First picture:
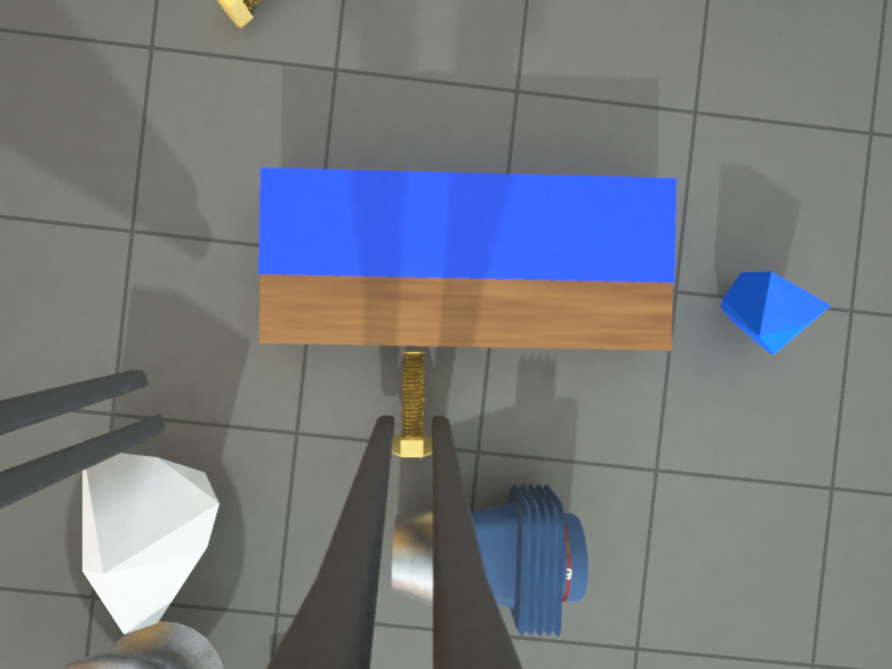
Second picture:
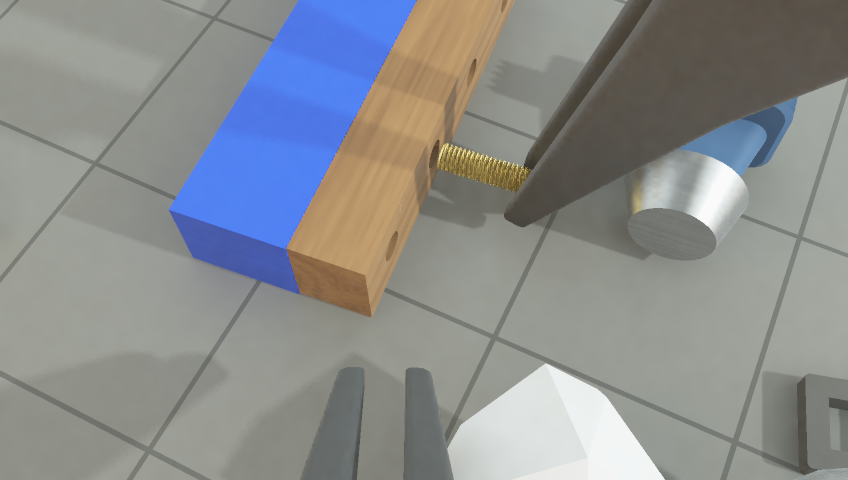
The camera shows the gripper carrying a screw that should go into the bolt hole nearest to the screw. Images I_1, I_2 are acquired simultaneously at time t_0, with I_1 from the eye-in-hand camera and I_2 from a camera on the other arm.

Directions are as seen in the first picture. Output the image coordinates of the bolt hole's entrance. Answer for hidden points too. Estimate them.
[414, 345]
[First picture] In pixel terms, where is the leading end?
[414, 351]
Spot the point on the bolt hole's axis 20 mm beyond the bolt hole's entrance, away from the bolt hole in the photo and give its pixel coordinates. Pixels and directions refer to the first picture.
[412, 424]
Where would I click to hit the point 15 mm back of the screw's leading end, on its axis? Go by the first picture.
[413, 411]
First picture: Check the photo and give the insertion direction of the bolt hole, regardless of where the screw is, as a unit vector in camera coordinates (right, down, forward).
[0.02, -1.00, 0.00]
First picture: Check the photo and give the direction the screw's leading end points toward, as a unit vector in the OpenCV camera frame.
[0.02, -1.00, 0.00]
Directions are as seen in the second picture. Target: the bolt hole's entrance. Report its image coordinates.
[434, 154]
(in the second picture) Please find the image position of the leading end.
[441, 156]
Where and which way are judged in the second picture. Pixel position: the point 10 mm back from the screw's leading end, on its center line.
[486, 169]
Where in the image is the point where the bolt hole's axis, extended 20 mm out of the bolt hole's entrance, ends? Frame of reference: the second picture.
[525, 181]
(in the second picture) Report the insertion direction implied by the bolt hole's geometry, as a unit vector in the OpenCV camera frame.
[-0.93, -0.30, 0.19]
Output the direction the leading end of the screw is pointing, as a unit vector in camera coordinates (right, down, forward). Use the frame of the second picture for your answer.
[-0.94, -0.30, 0.19]
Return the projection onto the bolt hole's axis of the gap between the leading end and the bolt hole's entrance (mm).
1.6
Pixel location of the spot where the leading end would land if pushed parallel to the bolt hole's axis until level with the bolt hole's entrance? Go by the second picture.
[434, 154]
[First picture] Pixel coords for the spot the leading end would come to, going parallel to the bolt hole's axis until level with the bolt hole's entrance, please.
[414, 345]
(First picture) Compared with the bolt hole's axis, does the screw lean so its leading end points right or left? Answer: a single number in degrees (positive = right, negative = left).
0
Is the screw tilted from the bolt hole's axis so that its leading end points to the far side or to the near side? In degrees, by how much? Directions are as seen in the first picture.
0°
